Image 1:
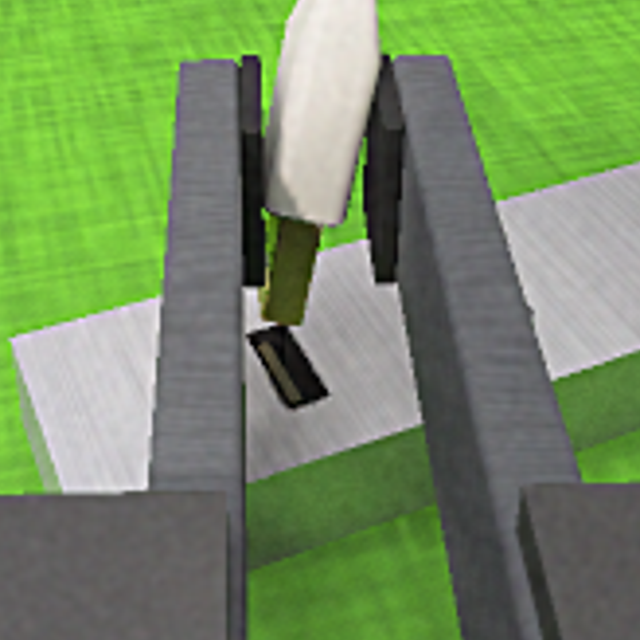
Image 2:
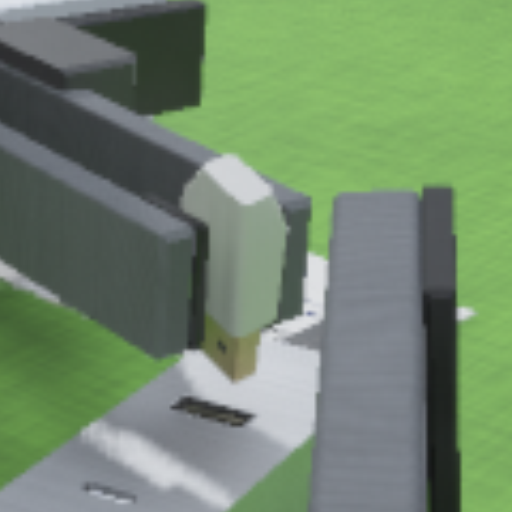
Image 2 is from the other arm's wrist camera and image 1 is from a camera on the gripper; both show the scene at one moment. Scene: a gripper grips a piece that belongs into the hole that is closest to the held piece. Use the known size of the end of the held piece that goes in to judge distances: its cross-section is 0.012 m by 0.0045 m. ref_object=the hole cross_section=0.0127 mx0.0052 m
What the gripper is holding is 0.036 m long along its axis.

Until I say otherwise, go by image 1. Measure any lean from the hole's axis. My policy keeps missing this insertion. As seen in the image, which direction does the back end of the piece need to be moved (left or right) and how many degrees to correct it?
Left, 10 degrees
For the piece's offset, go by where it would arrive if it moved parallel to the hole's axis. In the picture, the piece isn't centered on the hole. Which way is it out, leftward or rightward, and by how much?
Leftward, 1.2 mm
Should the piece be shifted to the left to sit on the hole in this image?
No
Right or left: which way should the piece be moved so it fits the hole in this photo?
right
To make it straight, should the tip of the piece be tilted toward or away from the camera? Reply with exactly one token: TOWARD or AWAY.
AWAY
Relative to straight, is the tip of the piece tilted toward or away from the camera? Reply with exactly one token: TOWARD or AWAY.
TOWARD
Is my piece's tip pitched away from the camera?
No.
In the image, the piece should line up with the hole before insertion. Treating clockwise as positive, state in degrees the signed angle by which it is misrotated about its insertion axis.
+22°
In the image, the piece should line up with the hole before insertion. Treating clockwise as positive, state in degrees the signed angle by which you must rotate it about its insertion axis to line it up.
-22°
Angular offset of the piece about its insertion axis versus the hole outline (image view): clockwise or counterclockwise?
clockwise
